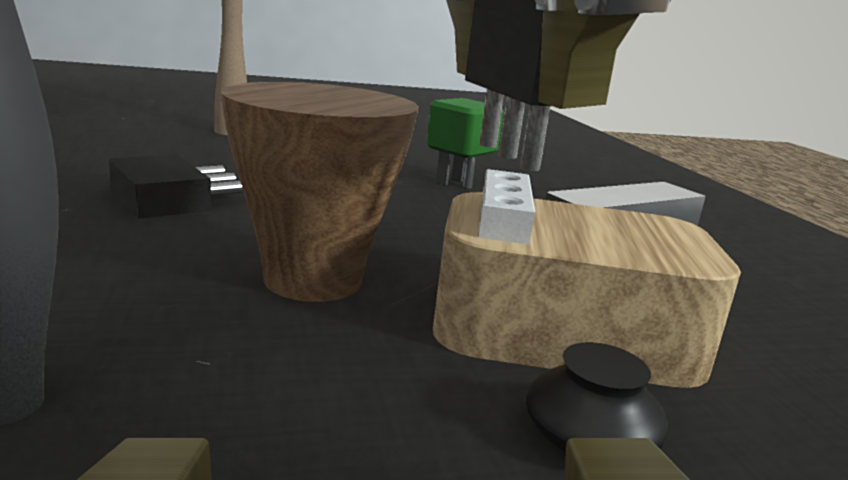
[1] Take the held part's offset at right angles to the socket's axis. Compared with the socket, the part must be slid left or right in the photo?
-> Right
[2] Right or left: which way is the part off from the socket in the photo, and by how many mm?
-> Left, 1.5 mm
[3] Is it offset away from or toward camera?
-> Toward
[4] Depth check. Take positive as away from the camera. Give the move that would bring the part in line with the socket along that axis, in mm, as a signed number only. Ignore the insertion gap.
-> +3.2
